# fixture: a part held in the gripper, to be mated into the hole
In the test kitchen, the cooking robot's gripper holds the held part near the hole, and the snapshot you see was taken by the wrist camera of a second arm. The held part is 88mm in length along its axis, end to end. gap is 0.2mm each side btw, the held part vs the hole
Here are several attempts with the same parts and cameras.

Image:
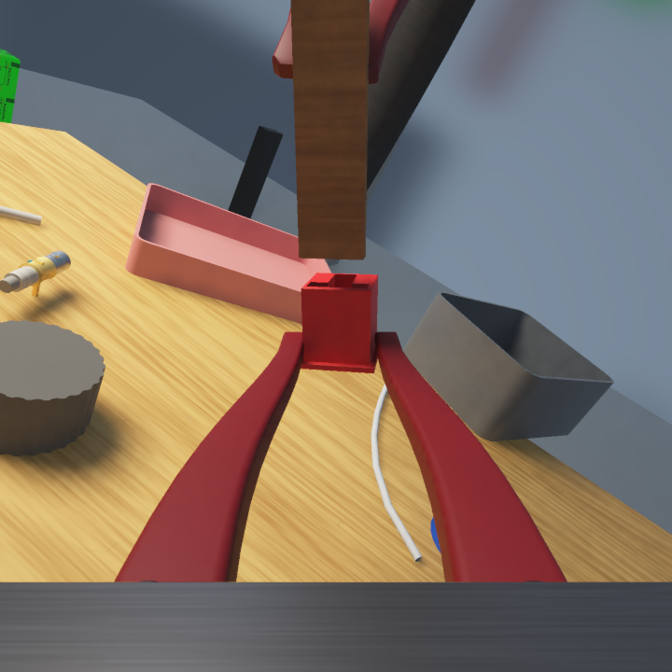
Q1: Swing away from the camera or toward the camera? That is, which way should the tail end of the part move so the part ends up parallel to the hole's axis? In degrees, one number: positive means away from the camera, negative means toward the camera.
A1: 0

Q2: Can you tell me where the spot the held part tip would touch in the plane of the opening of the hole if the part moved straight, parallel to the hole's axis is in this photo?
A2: (336, 286)

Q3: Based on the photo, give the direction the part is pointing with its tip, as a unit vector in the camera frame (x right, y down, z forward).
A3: [0.00, 0.94, 0.35]

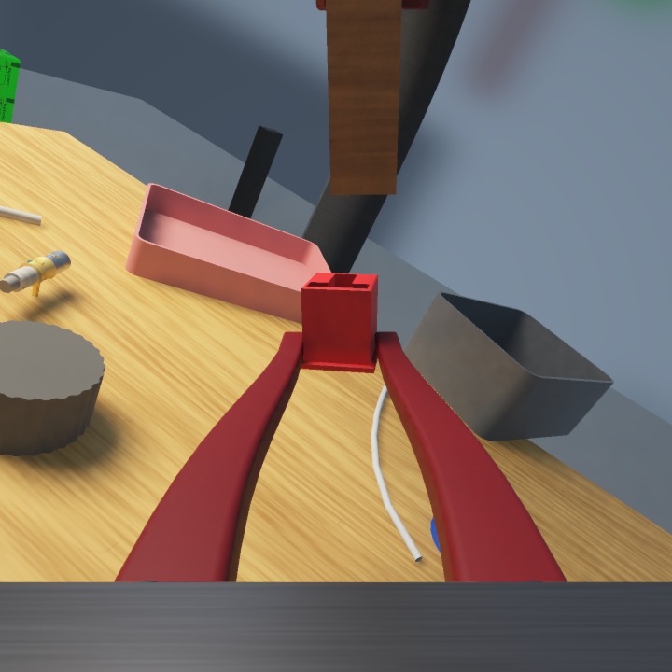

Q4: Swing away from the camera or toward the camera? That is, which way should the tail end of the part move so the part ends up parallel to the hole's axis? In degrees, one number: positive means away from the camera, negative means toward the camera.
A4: 6

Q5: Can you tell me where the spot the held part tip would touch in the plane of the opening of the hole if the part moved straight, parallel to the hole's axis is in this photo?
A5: (362, 280)

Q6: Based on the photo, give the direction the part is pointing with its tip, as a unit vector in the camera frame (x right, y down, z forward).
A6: [0.02, 0.90, 0.44]
